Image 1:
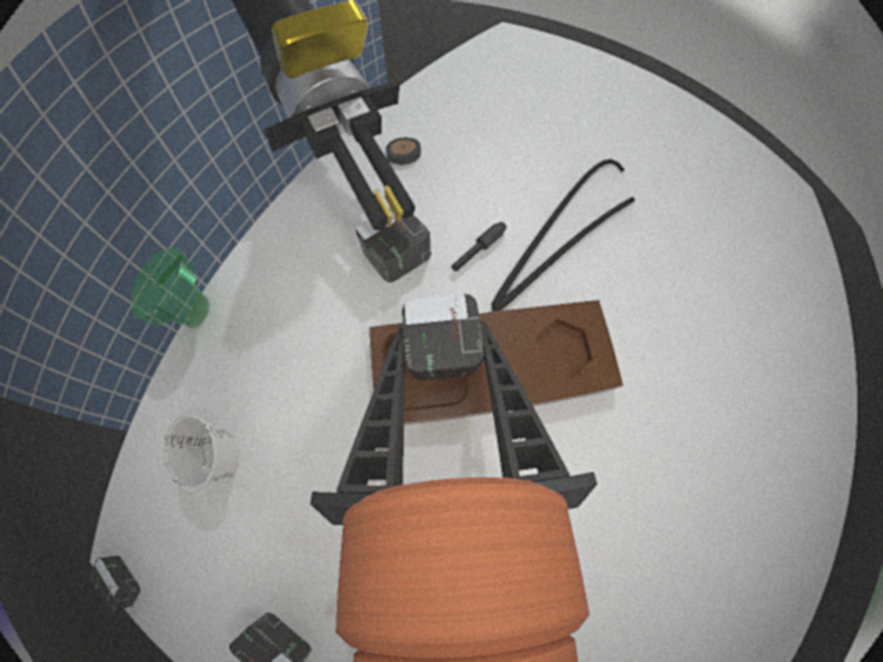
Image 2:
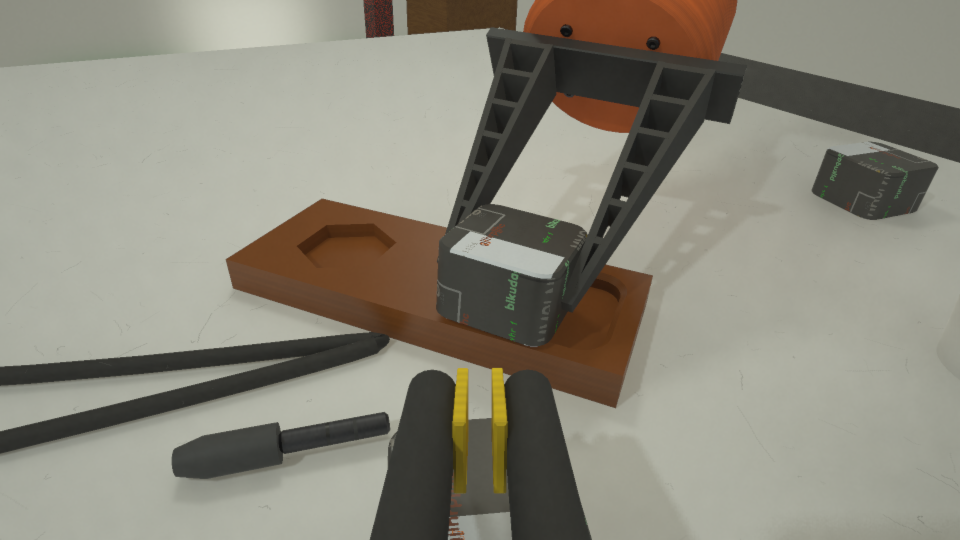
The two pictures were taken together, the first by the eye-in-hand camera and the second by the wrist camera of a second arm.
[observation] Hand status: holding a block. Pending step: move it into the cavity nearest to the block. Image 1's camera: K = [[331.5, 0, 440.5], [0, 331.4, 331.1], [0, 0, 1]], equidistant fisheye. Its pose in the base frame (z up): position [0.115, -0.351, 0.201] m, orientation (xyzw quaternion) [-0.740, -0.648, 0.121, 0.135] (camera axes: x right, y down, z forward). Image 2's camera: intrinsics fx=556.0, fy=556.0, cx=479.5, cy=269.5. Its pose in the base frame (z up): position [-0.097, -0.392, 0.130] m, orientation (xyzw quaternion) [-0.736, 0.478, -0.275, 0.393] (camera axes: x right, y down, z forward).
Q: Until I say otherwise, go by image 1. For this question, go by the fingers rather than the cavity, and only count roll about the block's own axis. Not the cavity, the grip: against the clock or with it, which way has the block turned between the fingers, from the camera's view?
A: against
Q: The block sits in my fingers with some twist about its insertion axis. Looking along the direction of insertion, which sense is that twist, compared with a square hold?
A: Counterclockwise
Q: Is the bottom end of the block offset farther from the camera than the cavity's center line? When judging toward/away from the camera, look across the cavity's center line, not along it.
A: Yes
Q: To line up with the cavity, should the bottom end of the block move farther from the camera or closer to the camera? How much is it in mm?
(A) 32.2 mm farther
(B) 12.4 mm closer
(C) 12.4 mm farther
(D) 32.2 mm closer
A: B
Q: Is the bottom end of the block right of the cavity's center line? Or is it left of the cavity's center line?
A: Right
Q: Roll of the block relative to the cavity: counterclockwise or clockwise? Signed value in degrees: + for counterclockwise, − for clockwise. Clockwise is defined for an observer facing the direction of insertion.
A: -2
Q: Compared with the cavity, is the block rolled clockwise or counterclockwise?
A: Clockwise
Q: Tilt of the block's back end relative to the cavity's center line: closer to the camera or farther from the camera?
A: Closer
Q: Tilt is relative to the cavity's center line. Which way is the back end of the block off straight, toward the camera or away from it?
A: Toward the camera, by 3°.
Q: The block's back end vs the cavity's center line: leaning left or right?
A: Left
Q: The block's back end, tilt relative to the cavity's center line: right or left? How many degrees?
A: 2° left
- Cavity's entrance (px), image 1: [424, 367]
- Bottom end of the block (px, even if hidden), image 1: [443, 344]
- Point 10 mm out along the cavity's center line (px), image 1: [423, 362]
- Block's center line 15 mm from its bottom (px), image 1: [442, 337]
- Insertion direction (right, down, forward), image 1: [0.00, 0.36, 0.93]
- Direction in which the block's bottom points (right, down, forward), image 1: [0.03, 0.30, 0.95]
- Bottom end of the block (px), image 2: [507, 302]
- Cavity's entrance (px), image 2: [551, 297]
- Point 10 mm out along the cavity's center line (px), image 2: [554, 274]
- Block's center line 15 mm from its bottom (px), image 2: [512, 265]
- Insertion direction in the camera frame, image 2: [-0.03, 0.84, 0.54]
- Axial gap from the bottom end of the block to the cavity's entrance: 1.6 mm
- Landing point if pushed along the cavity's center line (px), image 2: [507, 306]
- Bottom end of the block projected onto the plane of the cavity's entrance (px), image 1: [443, 345]
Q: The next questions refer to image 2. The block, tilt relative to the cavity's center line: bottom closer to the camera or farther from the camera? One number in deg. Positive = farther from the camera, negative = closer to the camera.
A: -3
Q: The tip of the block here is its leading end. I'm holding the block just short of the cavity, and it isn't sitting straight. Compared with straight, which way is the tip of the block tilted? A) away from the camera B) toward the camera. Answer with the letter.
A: B
